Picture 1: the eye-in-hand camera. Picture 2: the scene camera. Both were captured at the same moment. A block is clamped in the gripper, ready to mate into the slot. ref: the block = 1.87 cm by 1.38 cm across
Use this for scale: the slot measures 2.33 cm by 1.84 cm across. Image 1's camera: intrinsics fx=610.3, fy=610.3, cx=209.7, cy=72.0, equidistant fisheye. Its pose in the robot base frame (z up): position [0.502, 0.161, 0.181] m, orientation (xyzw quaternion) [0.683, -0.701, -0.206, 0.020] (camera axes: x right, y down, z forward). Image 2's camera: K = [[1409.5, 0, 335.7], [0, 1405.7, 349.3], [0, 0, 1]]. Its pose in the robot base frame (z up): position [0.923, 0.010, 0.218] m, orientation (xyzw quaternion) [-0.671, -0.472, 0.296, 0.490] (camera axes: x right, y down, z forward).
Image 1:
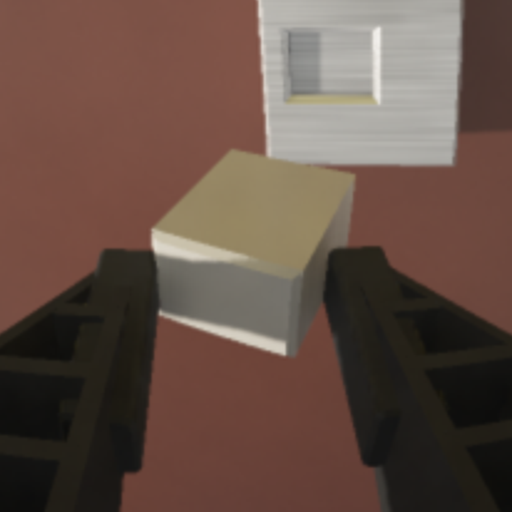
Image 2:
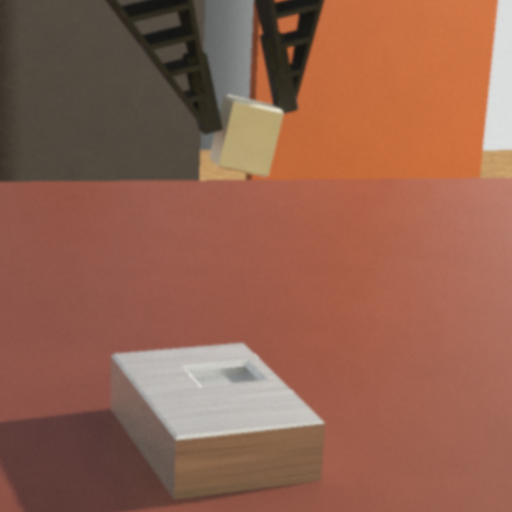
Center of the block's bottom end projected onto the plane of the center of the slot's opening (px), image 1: (330, 47)
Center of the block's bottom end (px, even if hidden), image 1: (291, 199)
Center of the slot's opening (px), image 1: (330, 66)
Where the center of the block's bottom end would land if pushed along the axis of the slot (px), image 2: (229, 377)
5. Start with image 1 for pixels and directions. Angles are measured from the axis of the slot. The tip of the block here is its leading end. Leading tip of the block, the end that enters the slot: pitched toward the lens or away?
Toward the lens
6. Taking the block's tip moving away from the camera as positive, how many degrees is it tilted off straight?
-3°
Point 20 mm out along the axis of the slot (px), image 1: (325, 92)
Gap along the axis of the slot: 80 mm
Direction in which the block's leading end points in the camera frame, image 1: [0.44, -0.32, 0.84]
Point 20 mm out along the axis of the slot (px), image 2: (226, 323)
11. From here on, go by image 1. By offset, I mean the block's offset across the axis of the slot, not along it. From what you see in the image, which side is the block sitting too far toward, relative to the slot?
The left
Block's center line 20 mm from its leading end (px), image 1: (235, 278)
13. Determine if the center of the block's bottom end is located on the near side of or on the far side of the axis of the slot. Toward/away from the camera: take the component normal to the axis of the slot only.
Near side
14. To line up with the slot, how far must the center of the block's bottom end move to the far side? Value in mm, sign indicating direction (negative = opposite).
5
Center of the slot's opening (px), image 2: (224, 372)
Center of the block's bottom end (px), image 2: (238, 169)
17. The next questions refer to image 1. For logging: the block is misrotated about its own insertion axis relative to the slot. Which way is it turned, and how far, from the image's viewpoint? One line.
clockwise 5 degrees
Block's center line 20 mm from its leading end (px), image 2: (251, 114)
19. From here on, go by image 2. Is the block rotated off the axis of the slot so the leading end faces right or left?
Left
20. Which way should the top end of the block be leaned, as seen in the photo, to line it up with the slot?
Left
